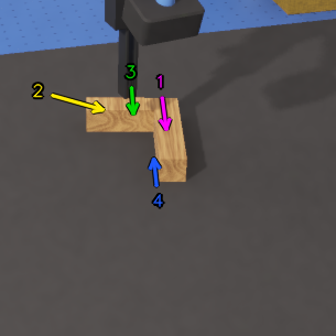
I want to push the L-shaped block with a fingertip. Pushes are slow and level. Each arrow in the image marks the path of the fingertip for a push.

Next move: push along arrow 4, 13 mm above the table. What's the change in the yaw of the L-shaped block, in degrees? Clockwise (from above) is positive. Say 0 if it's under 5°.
0
